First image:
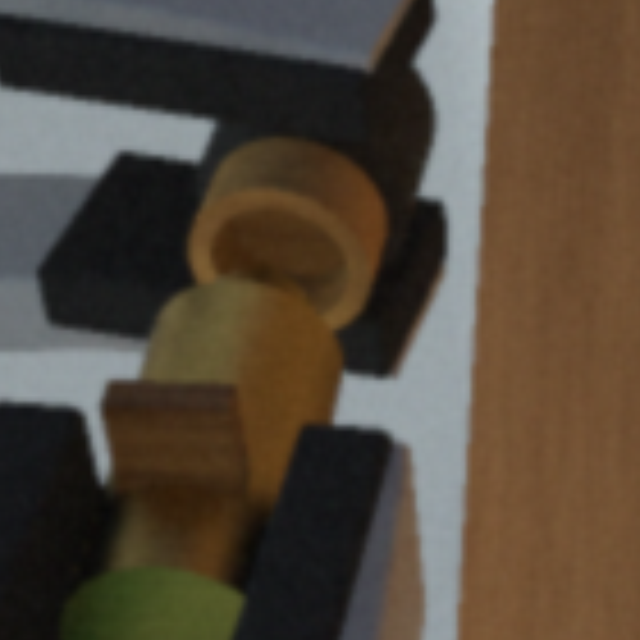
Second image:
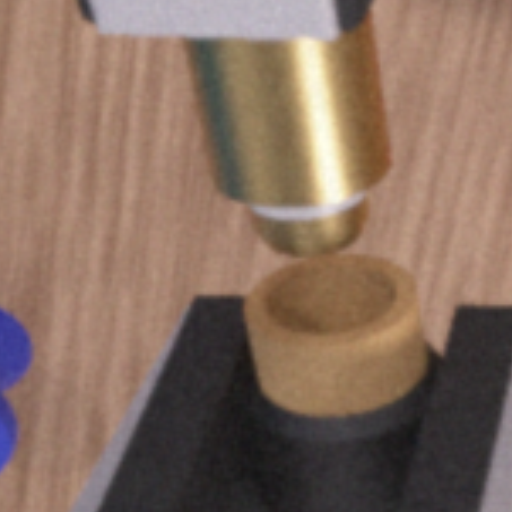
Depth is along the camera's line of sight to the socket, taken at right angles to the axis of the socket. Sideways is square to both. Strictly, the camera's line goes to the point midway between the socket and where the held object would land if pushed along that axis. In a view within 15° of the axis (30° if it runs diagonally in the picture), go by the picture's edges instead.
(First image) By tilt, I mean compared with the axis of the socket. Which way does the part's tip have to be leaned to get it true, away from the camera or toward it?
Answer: Toward

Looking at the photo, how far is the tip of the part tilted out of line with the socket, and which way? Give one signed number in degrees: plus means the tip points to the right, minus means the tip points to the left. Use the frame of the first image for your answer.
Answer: -2.9°

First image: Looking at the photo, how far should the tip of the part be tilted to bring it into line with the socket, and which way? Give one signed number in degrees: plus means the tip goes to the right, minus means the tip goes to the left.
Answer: 2.9°
